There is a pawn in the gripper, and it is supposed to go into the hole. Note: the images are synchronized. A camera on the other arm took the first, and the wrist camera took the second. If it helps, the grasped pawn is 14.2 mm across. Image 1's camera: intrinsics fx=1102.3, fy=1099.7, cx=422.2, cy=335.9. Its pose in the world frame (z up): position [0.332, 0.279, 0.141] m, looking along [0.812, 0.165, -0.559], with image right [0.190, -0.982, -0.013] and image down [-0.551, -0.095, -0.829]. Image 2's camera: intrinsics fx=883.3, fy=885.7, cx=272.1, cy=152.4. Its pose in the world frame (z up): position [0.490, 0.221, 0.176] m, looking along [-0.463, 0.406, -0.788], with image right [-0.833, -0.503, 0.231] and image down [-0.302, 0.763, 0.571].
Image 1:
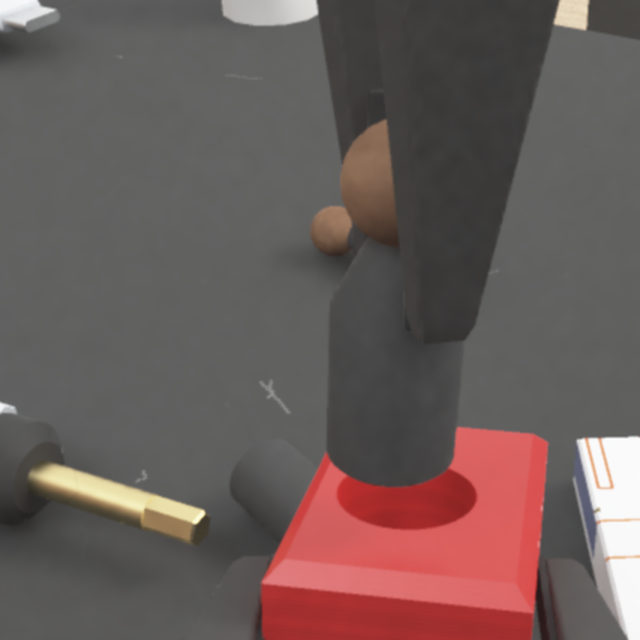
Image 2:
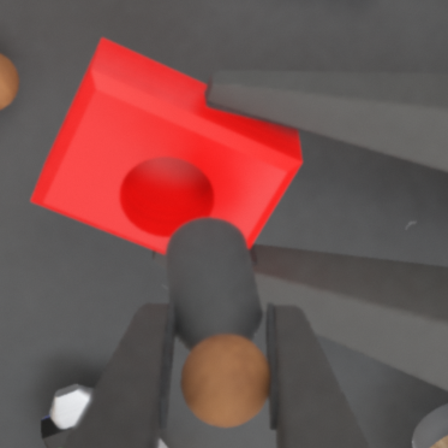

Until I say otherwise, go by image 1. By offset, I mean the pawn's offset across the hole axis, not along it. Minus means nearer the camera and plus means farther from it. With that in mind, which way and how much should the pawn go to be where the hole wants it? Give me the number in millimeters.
+8 mm
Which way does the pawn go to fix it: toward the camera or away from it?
Away from the camera, 8 mm.
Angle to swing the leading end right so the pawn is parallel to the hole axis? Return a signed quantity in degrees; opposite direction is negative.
2
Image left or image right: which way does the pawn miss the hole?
Image left
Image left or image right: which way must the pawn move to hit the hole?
Image right
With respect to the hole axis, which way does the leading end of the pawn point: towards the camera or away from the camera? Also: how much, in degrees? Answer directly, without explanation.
Away, 6°
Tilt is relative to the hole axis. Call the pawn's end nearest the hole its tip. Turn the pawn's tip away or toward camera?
toward
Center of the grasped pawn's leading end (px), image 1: (390, 452)
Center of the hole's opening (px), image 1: (406, 493)
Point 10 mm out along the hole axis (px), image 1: (409, 418)
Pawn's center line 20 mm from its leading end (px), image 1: (399, 289)
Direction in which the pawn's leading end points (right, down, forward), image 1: [-0.06, 0.88, 0.46]
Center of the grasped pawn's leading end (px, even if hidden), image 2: (206, 249)
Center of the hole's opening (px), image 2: (167, 198)
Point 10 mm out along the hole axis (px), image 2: (163, 229)
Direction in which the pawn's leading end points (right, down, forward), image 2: [-0.15, -0.49, 0.86]
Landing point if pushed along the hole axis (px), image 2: (208, 218)
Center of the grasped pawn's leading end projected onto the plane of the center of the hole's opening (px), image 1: (388, 528)
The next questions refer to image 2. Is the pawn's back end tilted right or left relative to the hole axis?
Right
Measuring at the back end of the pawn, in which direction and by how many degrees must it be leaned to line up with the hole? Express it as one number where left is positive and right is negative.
+7°
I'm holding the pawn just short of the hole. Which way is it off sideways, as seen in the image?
Right.
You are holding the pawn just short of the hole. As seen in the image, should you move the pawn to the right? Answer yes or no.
No
